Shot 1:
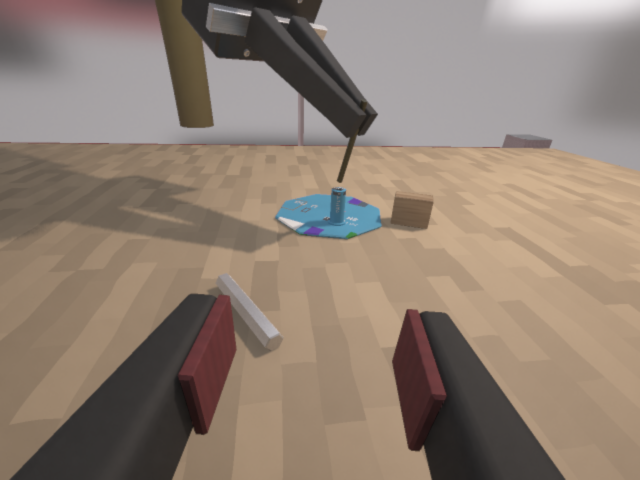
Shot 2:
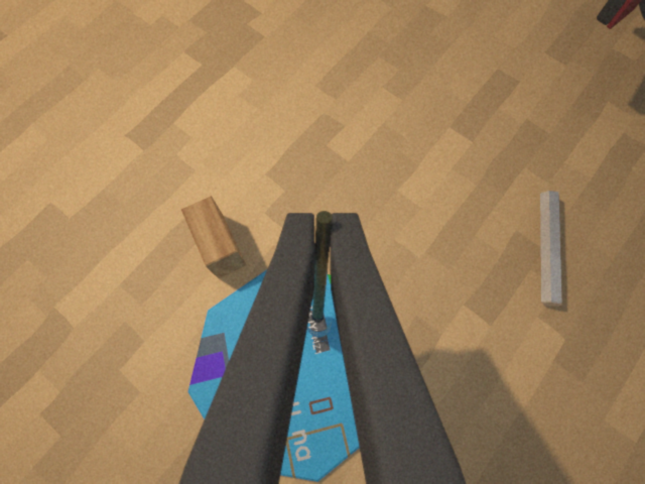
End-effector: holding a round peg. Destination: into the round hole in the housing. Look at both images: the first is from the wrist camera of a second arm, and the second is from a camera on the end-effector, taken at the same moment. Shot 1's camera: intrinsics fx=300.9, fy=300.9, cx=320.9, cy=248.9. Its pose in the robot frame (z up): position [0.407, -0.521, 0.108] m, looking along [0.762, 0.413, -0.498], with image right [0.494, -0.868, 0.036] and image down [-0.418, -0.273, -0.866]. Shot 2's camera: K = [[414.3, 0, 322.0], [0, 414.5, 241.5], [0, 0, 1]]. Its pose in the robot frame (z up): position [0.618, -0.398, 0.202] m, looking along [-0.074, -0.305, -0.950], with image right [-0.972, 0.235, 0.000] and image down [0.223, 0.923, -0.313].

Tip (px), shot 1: (339, 181)
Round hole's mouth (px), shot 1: (338, 189)
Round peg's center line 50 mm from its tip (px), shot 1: (359, 117)
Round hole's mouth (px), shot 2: (318, 316)
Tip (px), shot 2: (317, 313)
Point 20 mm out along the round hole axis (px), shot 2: (317, 308)
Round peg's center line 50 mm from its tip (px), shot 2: (322, 239)
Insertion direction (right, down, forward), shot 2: [0.00, 0.31, 0.95]
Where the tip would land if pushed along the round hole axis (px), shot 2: (318, 316)
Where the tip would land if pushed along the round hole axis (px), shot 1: (338, 189)

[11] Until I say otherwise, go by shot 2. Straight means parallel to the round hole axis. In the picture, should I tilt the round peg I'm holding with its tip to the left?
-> No

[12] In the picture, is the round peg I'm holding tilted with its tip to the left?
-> Yes

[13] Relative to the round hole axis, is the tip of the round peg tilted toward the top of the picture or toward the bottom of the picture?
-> Down

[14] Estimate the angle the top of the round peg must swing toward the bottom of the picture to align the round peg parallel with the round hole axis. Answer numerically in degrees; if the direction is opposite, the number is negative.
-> +17
